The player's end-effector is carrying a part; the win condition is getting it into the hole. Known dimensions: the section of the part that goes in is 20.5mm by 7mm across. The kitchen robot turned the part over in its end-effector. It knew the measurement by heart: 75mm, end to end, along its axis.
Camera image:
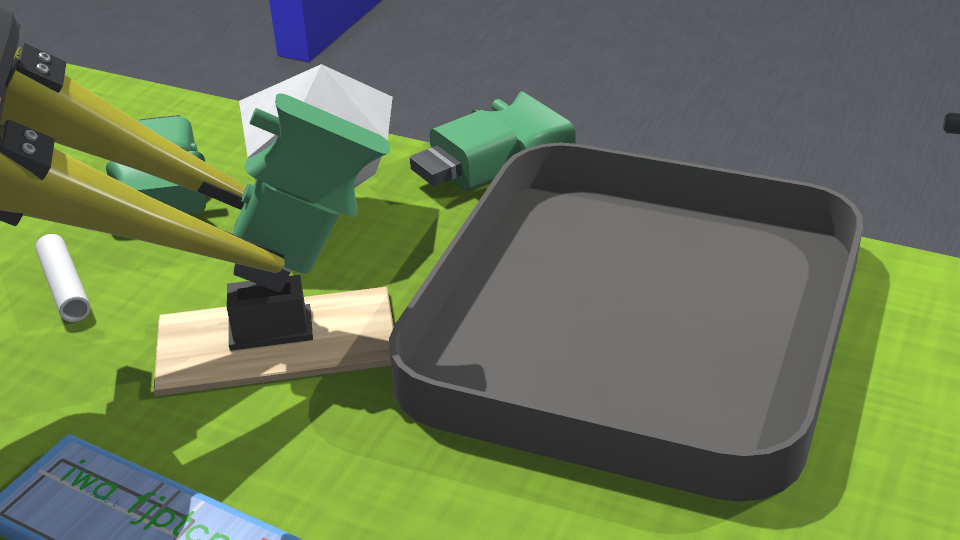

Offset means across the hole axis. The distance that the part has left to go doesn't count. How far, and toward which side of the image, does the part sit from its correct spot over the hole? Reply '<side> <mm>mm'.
left 1.9mm
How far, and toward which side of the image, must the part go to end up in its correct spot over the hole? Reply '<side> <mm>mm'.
right 1.9mm
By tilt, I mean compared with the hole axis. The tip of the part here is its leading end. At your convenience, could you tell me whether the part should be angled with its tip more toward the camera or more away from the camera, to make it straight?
Away
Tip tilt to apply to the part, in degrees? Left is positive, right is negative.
-31°
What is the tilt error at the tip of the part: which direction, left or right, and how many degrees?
Left, 31°
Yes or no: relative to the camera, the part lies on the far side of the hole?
Yes
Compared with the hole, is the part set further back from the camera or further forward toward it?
Further back
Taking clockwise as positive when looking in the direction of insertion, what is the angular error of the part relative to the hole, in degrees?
6°
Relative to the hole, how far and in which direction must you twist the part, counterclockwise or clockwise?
Twist it 6° counterclockwise.
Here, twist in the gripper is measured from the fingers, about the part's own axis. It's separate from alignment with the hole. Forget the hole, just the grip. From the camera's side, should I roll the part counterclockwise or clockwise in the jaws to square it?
counterclockwise
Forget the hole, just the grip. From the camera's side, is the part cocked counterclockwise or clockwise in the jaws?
clockwise
